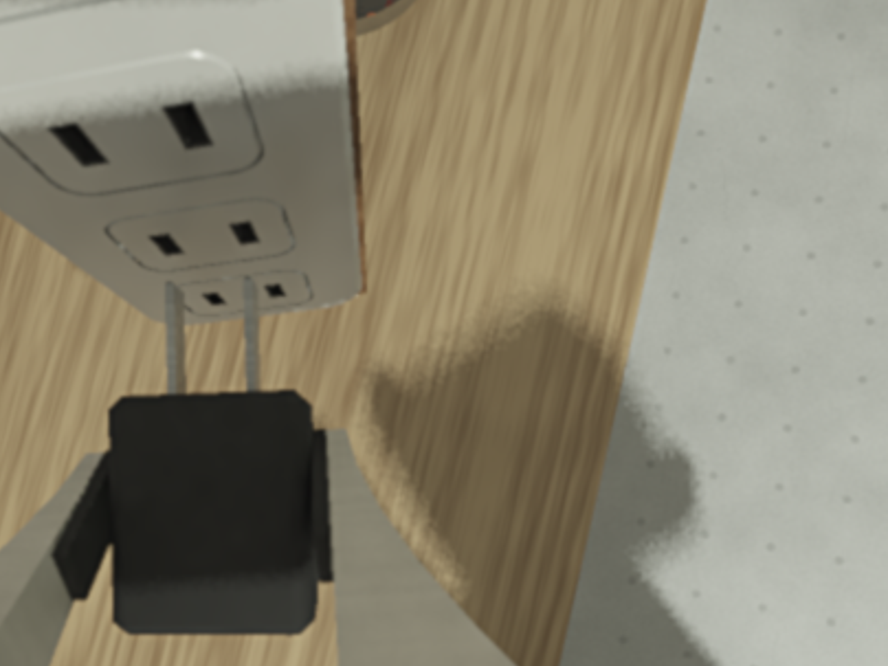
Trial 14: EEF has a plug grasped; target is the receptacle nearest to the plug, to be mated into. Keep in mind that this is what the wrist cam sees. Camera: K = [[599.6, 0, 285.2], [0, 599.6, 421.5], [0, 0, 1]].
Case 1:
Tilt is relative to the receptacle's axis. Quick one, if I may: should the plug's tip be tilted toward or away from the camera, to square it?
Away
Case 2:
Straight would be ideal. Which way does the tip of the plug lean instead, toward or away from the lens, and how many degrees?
Toward the lens, 5°
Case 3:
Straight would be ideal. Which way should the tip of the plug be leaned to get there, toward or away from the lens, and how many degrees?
Away from the lens, 5°
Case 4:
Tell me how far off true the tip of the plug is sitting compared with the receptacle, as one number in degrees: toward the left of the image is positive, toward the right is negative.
-3°
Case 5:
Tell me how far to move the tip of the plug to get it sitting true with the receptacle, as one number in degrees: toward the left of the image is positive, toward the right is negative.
3°
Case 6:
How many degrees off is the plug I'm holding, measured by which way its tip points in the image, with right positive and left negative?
3°
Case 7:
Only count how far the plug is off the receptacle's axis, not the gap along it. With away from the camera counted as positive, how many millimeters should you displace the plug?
-4.5 mm
